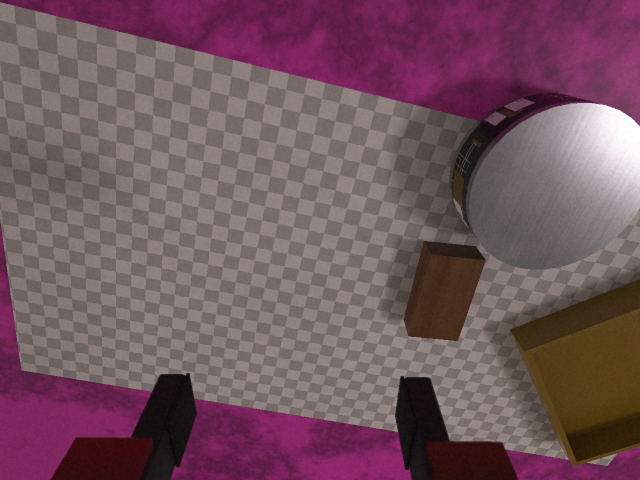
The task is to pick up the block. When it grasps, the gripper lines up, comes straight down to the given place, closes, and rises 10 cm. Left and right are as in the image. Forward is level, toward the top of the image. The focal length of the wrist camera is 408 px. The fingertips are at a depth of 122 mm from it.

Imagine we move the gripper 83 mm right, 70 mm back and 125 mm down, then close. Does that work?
Yes.

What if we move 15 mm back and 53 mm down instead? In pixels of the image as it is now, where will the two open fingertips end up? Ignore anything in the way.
[232, 321] and [374, 322]

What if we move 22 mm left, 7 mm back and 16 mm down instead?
[144, 370] and [322, 372]

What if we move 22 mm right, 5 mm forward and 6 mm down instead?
[267, 367] and [466, 369]

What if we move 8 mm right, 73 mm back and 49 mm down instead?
[260, 421] and [385, 422]

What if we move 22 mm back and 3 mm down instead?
[205, 433] and [390, 435]

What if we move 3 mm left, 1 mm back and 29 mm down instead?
[207, 332] and [376, 334]
